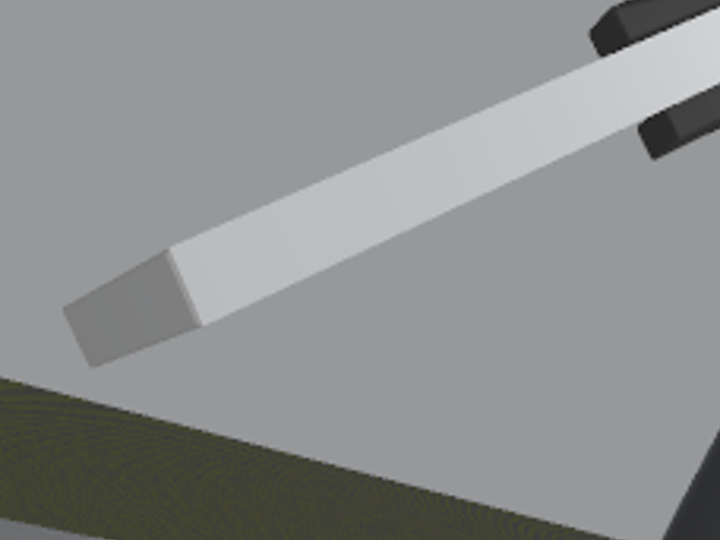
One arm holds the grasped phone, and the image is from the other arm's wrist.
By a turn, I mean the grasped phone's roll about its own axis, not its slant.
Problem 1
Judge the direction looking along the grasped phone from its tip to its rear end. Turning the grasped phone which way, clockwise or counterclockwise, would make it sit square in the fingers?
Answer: Counterclockwise
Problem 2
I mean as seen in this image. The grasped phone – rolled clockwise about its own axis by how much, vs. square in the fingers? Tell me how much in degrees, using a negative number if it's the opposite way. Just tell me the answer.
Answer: 15
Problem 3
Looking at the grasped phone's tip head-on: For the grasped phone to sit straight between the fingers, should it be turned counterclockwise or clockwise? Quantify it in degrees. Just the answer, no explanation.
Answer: 15° counterclockwise
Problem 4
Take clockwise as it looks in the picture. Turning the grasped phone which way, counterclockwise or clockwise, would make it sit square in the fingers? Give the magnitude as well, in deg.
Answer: 15° counterclockwise
